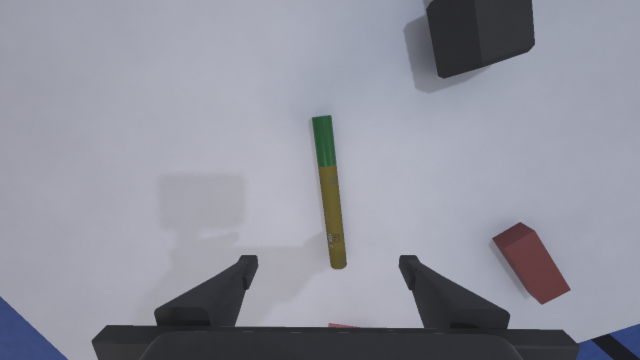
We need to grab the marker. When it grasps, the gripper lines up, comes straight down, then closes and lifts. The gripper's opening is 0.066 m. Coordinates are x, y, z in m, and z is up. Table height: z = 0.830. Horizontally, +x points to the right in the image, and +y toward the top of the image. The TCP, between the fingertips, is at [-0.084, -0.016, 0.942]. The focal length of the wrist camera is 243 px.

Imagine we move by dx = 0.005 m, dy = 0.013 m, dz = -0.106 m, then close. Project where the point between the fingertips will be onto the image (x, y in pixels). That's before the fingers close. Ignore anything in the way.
[333, 174]

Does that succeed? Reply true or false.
true

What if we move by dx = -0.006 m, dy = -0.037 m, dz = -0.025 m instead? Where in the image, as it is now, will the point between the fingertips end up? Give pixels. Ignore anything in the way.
[317, 287]

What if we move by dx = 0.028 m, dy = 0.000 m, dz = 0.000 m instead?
[387, 262]

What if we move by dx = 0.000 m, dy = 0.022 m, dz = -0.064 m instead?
[327, 178]

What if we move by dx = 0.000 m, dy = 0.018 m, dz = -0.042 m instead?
[327, 195]

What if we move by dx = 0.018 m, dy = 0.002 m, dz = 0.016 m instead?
[372, 282]

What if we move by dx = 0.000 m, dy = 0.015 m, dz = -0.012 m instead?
[328, 219]

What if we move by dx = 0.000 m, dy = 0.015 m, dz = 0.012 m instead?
[327, 247]
